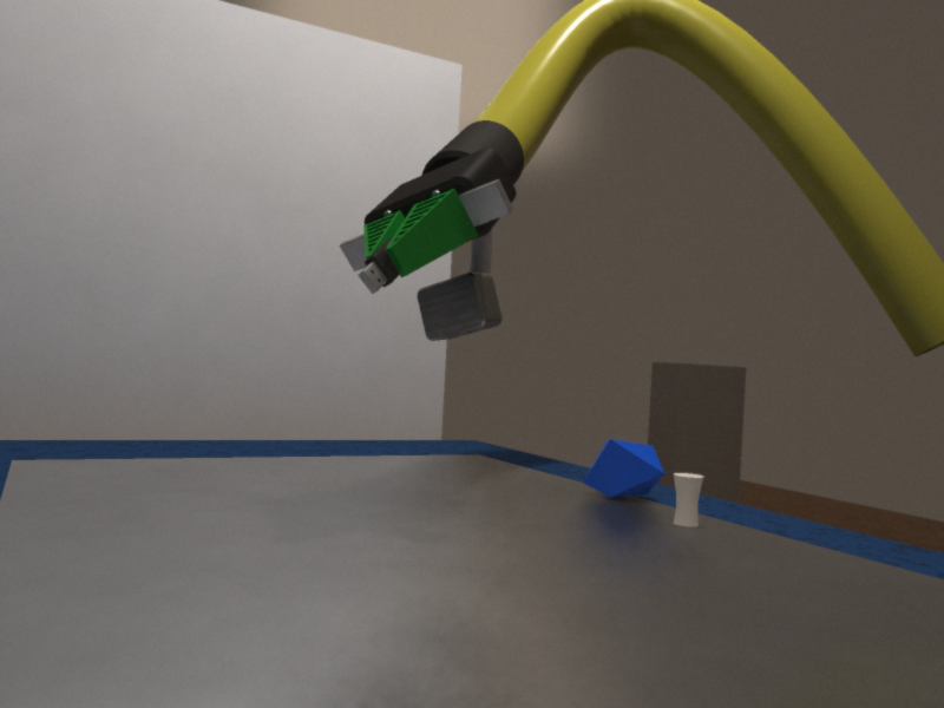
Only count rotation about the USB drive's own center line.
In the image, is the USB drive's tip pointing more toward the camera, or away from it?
toward
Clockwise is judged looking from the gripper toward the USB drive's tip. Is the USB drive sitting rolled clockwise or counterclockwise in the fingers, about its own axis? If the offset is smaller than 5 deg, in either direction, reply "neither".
clockwise
